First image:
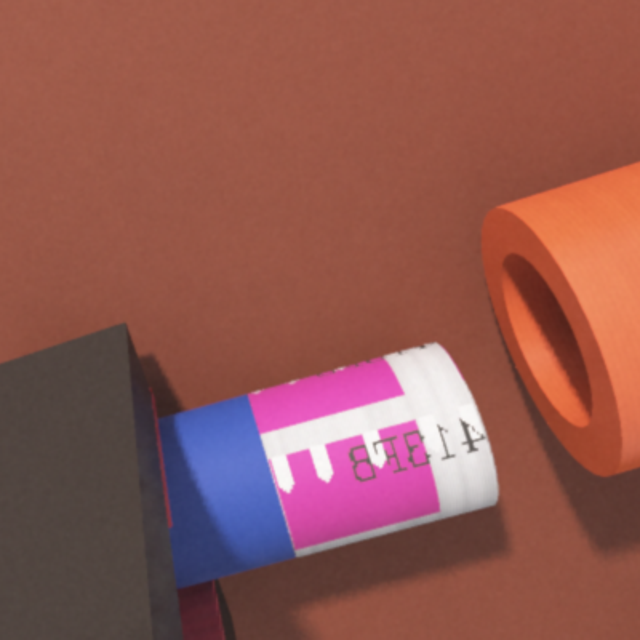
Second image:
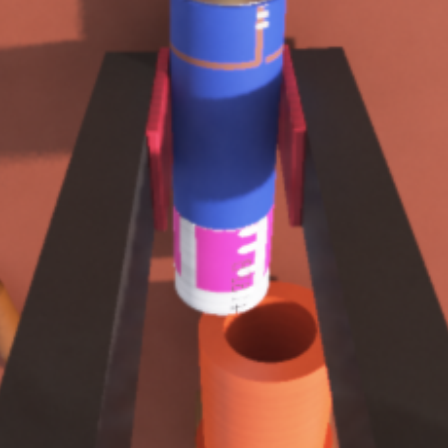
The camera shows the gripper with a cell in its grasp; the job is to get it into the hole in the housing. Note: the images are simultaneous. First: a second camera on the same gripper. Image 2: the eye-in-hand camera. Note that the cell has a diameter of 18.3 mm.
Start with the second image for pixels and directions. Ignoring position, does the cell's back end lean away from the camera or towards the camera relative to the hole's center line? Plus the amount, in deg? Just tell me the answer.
1° away

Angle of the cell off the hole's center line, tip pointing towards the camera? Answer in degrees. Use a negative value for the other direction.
1
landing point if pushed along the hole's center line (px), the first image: (542, 397)

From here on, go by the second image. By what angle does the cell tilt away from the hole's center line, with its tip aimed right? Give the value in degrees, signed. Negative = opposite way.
-1

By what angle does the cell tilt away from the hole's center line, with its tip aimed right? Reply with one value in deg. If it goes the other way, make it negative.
-1
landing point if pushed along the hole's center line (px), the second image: (221, 311)
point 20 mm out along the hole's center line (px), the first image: (360, 394)
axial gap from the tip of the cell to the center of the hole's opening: 9.0 mm
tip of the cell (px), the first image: (464, 420)
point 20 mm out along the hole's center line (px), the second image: (273, 262)
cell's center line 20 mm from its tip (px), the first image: (293, 467)
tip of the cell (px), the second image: (221, 283)
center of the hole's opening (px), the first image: (543, 338)

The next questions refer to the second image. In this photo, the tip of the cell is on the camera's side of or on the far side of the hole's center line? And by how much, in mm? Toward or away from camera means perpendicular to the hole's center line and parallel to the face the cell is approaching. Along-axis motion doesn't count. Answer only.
4.8 mm to the far side

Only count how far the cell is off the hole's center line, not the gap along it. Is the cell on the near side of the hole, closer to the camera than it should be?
No
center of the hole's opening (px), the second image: (270, 328)
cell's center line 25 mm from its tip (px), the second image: (223, 189)
